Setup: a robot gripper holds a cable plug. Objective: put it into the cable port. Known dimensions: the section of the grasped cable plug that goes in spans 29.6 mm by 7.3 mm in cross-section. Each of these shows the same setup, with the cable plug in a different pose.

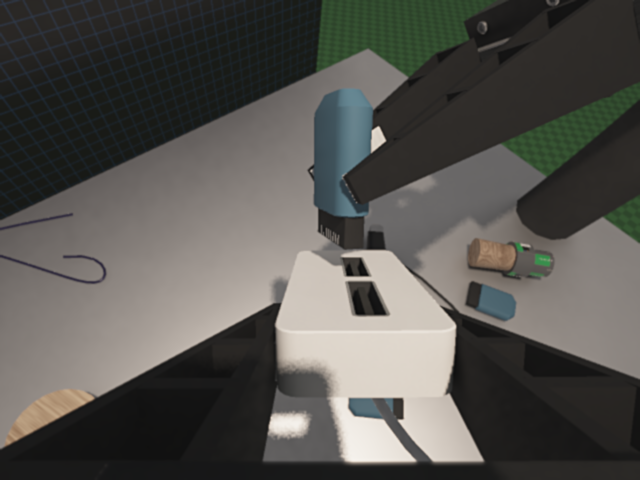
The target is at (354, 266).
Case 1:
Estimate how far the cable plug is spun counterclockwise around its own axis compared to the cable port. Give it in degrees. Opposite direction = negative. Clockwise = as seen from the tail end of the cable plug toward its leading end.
+19
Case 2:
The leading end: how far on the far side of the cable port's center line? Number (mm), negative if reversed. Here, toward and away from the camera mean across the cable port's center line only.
-0.4
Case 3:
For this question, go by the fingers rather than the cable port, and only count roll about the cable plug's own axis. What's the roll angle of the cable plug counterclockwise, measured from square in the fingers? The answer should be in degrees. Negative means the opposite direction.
0
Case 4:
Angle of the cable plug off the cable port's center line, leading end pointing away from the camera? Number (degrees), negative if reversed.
+4
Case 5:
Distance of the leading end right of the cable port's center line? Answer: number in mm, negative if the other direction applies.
-6.0
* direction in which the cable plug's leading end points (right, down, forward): [-0.01, 0.97, 0.23]
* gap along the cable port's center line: 10.2 mm

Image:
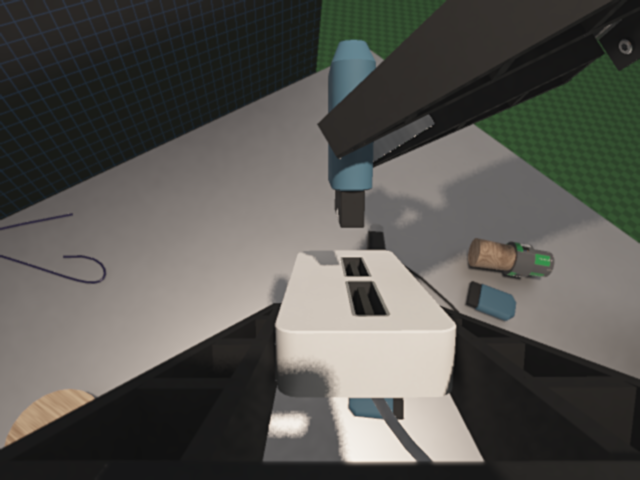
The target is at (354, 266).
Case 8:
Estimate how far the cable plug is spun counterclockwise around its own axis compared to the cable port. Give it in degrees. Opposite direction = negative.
+2
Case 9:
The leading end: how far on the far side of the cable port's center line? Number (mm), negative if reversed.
-14.1
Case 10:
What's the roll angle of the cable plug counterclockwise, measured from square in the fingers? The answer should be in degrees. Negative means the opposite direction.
+12
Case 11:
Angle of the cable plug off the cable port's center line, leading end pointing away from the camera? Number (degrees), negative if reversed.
+5
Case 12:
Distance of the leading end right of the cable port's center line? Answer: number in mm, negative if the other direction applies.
-2.4
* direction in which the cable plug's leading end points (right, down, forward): [0.01, 0.97, 0.26]
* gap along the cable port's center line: 19.9 mm

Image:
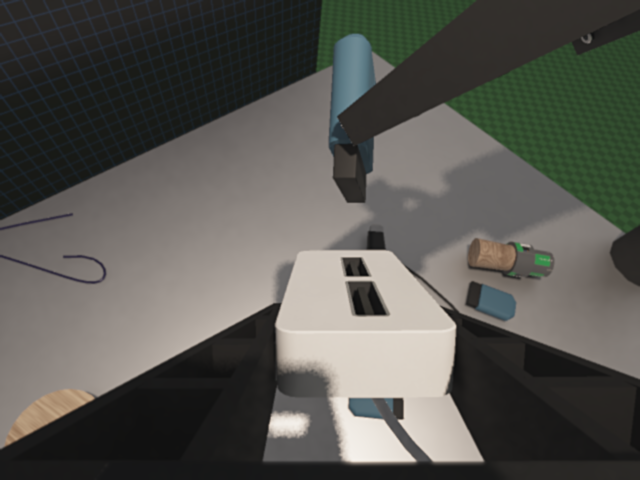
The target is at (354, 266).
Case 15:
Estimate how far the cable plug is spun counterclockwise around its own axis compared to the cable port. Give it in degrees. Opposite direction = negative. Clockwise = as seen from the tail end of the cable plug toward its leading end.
-13
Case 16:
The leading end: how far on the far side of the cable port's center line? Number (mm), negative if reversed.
-10.6
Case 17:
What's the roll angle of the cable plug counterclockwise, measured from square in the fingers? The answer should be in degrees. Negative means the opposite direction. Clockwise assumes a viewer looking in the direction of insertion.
-12
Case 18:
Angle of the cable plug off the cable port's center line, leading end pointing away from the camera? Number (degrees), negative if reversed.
-19
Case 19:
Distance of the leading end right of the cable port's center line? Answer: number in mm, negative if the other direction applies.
-1.5
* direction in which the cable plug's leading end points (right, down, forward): [-0.06, 0.99, -0.15]
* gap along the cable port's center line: 28.5 mm
